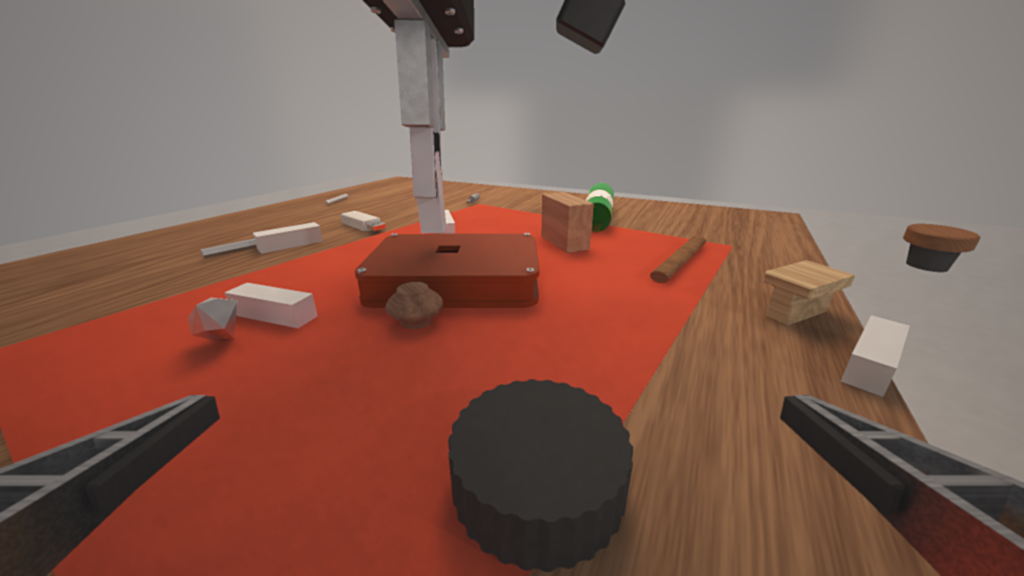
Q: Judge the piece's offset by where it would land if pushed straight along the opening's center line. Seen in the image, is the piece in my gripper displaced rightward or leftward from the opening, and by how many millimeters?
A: Leftward, 8 mm
